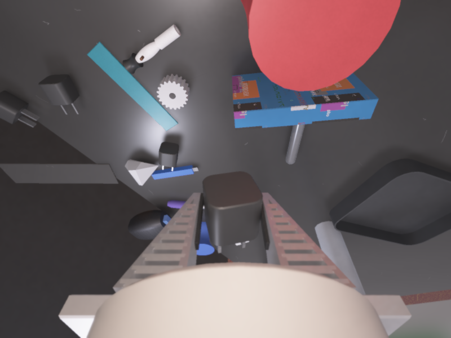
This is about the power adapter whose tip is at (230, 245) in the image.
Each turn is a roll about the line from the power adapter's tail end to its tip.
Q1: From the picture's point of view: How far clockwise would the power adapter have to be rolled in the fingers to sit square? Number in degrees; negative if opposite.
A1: 14
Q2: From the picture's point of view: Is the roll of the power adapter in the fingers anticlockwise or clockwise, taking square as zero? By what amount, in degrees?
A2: anticlockwise, 14°
